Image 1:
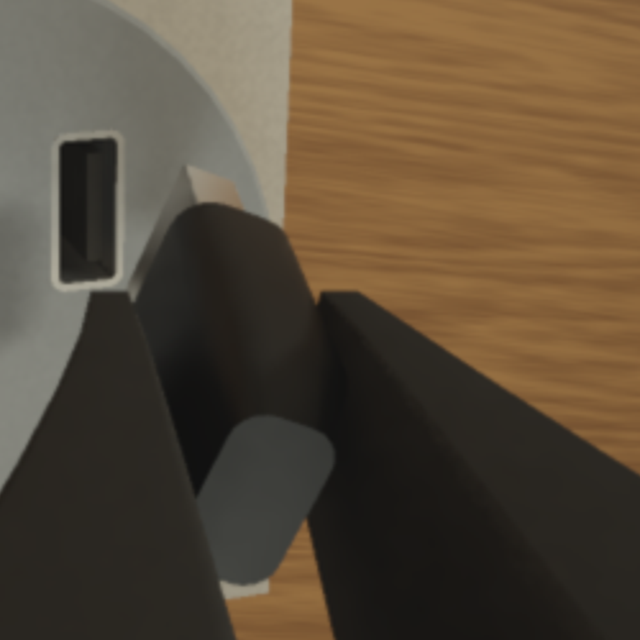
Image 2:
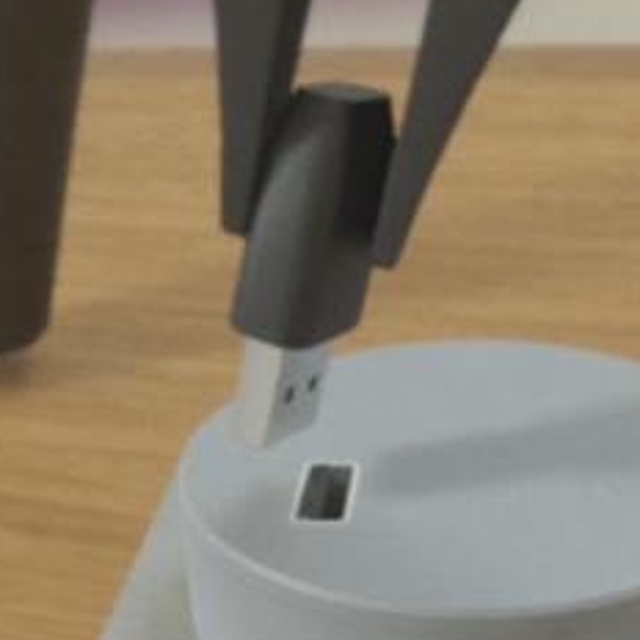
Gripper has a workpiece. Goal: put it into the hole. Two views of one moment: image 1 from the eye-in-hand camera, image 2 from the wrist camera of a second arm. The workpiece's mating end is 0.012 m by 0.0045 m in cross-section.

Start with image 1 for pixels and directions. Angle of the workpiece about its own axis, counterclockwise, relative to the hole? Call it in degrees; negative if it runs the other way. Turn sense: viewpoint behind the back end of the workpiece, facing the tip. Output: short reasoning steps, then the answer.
Across its tip, its midline runs from [153, 226] to [204, 244]
Matched to the hole, that would run from [151, 235] to [206, 235]
So it's rolled about 21° clockwise
Final answer: -21

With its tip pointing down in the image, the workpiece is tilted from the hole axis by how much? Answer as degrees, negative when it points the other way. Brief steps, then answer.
Tip at [179, 235]
30 mm back along its center line: [235, 436]
If it were straight, that would be at [354, 385]
The difference has a component of 45.7 px down in the image
At about 14.55 px/mm, that's 45.7 / 14.55 = 3.1 mm
Its back end leans asin(3.1 / 30) = 6° that way, so its tip points up in the image
Final answer: -6

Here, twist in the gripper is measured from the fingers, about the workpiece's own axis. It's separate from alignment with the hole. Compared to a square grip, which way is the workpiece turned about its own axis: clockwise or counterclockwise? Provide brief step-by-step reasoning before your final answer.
Across its tip, its midline runs from [153, 226] to [204, 244]
Square in the fingers, that would run from [151, 235] to [206, 235]
So it's rolled about 21° clockwise
Final answer: Clockwise

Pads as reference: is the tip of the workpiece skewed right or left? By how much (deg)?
0°

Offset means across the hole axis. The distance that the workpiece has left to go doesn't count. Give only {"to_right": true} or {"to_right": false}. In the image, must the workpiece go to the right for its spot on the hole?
{"to_right": false}

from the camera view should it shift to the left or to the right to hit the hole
to the left

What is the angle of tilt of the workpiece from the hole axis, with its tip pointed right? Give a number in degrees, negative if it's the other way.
14

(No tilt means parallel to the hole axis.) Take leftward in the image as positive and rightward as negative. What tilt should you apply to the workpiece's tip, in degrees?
14°

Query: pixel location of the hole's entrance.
[87, 211]

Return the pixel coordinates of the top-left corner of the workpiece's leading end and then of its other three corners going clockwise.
[183, 162], [235, 181], [174, 306], [124, 289]

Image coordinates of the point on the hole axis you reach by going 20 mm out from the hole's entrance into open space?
[174, 294]

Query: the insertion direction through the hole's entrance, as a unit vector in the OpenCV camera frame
[-0.25, -0.25, 0.93]

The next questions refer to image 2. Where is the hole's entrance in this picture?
[325, 491]

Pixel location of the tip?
[272, 430]

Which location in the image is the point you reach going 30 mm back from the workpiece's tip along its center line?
[330, 160]

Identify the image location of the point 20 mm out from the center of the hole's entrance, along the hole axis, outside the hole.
[314, 320]

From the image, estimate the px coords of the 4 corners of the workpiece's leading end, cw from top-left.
[226, 437], [281, 410], [316, 424], [263, 452]

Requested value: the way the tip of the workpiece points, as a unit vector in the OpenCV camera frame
[-0.17, 0.93, 0.32]

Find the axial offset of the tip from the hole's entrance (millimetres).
7.2 mm

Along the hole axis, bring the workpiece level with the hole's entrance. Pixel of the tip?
[277, 489]

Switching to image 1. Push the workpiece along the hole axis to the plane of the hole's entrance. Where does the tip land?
[148, 209]
